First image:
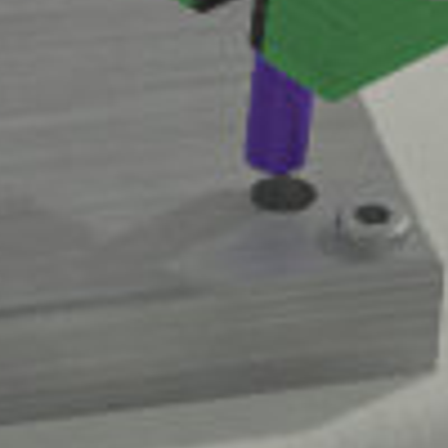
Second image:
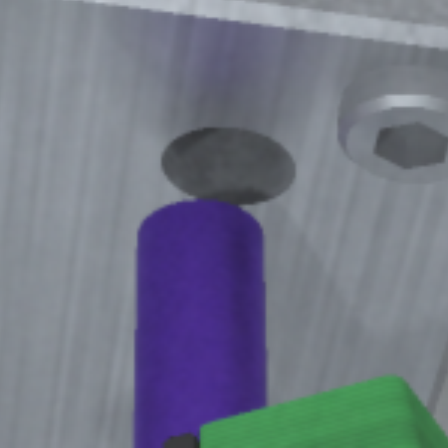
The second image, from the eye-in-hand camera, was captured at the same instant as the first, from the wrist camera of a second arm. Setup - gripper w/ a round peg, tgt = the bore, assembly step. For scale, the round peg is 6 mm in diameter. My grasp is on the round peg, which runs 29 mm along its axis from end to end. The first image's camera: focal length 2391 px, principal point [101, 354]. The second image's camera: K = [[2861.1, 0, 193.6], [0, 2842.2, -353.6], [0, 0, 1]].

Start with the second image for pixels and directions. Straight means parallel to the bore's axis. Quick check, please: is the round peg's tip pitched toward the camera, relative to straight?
No
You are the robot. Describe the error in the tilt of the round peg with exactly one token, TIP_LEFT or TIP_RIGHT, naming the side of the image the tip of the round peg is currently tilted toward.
TIP_LEFT
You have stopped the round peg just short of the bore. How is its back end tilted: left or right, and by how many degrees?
Right, 5°
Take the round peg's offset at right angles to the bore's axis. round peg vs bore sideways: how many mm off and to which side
1 mm, left
